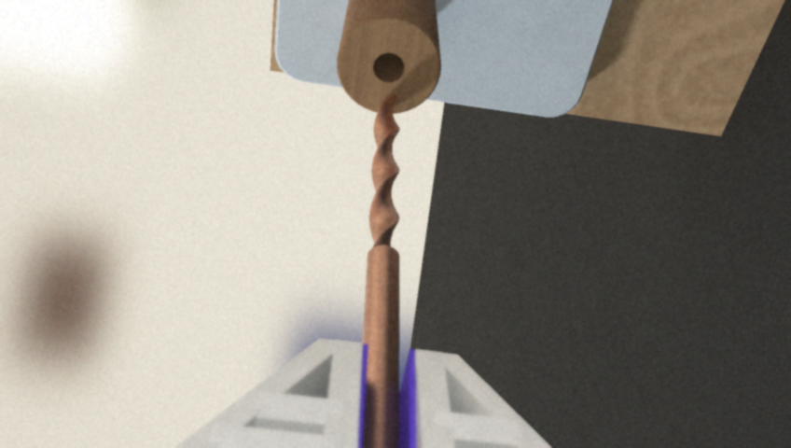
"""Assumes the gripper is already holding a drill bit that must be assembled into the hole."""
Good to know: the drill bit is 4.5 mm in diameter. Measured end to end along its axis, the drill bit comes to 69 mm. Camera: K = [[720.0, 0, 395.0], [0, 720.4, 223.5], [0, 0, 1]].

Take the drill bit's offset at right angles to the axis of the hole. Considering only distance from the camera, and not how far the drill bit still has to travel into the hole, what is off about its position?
It is too far from the camera

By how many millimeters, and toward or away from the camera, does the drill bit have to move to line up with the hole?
6.4 mm toward the camera.
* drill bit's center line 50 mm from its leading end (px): x=381, y=324
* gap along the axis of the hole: 0.3 mm
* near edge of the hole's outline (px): x=389, y=52
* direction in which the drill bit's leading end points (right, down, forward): [0.01, -0.67, 0.74]
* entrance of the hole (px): x=388, y=67
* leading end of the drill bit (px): x=387, y=103

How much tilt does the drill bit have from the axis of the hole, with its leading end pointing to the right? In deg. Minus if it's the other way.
-1

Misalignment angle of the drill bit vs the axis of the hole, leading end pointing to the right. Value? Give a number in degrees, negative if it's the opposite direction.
-1

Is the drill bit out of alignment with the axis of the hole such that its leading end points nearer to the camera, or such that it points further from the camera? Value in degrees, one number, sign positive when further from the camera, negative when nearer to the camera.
-6

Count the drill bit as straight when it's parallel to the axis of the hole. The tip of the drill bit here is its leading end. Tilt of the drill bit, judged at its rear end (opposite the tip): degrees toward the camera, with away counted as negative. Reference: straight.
-6°
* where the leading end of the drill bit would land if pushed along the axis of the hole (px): x=387, y=102
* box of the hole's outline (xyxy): [373, 52, 404, 82]
